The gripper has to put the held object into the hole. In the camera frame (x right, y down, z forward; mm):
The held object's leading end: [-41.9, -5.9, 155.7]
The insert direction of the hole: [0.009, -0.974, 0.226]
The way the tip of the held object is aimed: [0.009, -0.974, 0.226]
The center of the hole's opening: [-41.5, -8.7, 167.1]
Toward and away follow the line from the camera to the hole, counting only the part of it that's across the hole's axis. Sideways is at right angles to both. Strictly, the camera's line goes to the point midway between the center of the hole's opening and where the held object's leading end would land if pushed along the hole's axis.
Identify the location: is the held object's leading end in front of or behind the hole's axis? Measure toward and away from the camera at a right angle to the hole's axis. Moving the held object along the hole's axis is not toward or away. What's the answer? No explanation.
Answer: In front
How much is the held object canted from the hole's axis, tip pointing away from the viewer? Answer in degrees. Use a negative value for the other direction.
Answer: 0.0
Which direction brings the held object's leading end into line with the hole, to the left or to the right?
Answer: Right
